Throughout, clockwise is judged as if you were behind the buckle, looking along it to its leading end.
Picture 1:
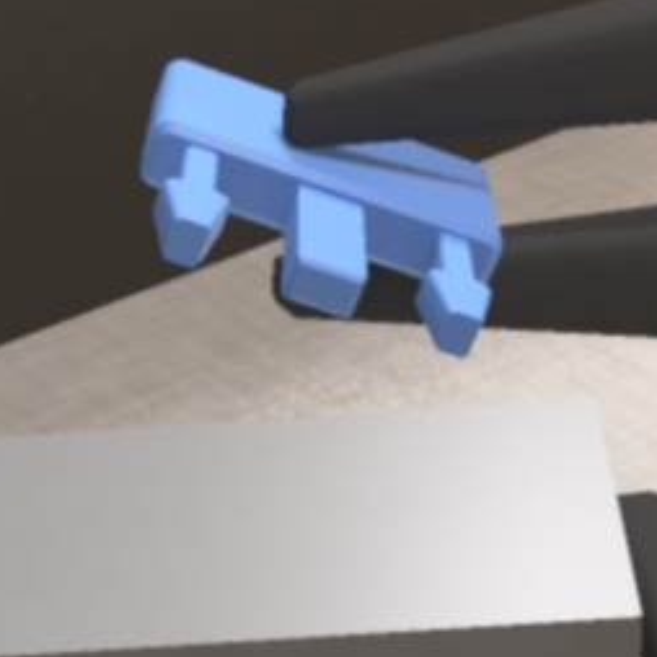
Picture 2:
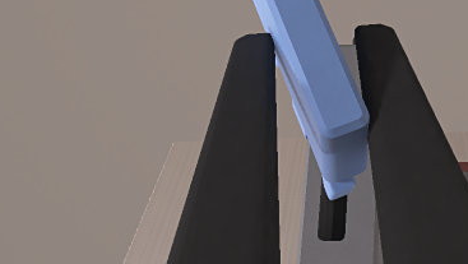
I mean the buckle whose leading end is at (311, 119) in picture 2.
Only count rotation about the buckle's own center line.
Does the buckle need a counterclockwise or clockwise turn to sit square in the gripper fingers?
Clockwise
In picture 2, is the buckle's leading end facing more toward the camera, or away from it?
Away
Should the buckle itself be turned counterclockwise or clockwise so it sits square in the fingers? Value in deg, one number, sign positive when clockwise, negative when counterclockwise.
17
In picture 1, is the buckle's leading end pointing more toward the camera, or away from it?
Toward
